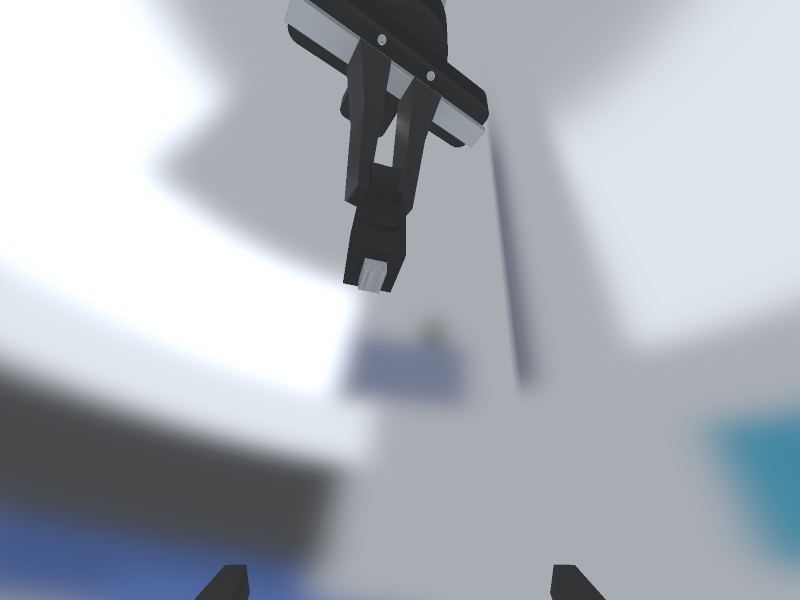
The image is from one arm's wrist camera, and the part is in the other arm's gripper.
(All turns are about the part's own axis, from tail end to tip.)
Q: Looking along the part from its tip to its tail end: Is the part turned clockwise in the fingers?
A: no
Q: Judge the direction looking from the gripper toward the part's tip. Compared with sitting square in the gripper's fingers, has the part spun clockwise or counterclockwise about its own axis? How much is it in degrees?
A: clockwise, 16°
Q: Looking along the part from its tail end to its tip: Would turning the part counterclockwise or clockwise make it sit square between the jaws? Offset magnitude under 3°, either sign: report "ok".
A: counterclockwise
